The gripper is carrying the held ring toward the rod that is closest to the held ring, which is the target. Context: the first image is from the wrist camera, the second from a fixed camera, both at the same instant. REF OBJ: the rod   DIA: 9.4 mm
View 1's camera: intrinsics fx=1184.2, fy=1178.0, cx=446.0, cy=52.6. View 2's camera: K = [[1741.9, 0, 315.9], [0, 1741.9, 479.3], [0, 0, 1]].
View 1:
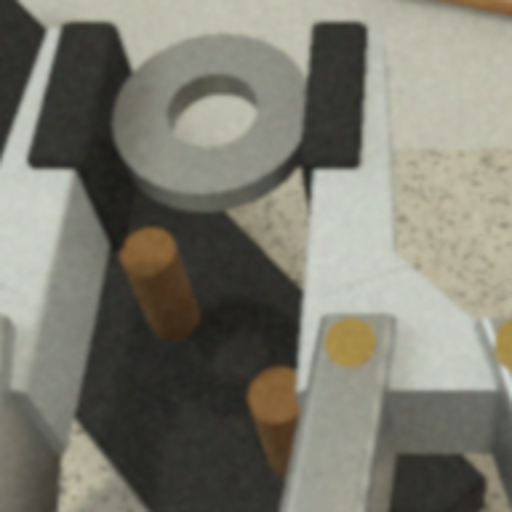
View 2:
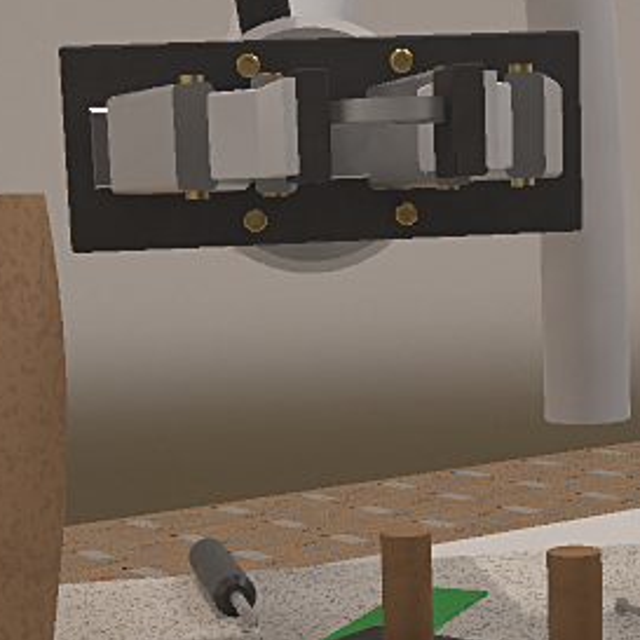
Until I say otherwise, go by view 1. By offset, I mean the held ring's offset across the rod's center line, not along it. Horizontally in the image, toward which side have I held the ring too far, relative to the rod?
The right.
